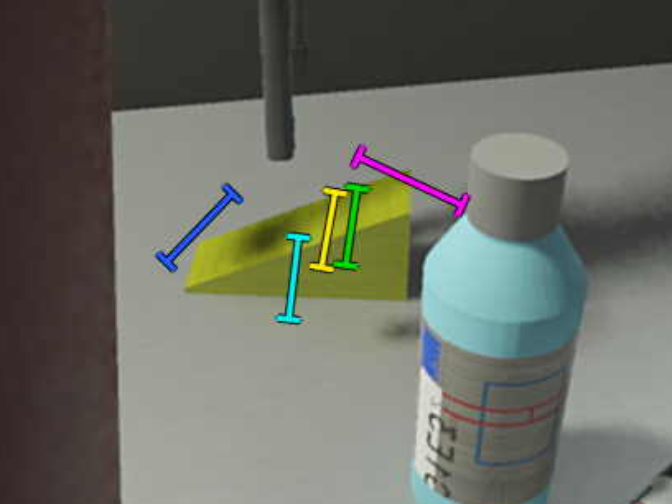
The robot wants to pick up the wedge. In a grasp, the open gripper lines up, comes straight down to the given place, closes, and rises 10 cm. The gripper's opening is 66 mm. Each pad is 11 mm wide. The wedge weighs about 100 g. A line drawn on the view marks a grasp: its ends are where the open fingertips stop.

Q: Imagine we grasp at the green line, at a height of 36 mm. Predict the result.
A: It's held firmly, and lifts cleanly.
